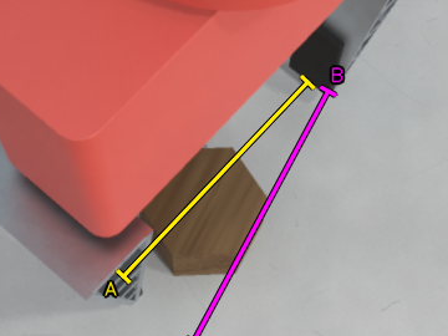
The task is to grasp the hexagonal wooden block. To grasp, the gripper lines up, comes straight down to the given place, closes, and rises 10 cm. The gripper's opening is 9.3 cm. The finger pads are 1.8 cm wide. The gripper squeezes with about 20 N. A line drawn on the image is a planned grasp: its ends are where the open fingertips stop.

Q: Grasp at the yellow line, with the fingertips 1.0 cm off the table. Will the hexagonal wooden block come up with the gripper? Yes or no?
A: Yes
